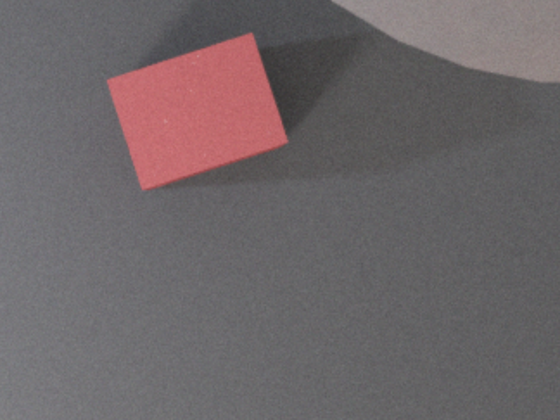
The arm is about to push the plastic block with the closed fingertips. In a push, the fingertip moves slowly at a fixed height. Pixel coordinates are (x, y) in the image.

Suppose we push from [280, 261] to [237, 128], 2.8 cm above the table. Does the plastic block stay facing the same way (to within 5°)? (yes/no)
no
